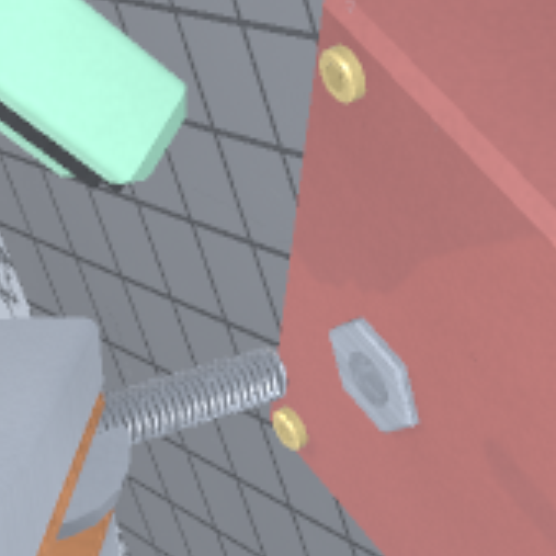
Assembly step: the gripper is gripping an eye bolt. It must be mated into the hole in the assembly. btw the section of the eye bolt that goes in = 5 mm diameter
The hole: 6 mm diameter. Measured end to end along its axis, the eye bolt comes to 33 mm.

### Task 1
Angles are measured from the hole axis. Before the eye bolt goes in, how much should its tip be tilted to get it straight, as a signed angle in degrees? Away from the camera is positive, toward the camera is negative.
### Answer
-8°

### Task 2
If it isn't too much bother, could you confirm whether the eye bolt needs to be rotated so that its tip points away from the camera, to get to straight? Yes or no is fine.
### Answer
No

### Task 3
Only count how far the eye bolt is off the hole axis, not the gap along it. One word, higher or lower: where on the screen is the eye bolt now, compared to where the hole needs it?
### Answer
higher

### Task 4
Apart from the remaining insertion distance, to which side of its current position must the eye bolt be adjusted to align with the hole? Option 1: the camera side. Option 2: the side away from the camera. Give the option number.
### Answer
2

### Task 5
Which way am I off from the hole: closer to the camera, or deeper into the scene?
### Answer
Closer to the camera.

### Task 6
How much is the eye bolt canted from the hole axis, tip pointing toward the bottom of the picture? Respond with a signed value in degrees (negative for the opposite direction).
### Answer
11

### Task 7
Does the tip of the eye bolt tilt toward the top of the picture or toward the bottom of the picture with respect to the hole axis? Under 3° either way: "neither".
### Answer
down

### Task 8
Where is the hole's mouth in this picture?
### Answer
[368, 379]

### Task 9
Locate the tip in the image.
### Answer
[272, 372]

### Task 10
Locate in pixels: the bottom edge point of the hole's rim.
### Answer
[383, 406]

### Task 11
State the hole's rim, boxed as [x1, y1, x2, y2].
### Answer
[348, 351, 387, 407]

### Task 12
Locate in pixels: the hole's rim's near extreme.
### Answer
[379, 373]

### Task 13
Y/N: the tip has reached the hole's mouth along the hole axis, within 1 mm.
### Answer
no

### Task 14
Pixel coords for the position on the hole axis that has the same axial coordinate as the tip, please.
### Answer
[269, 437]

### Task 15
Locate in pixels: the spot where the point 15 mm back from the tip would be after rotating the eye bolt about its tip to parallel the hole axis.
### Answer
[129, 454]

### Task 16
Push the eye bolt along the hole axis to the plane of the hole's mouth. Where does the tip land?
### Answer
[376, 314]
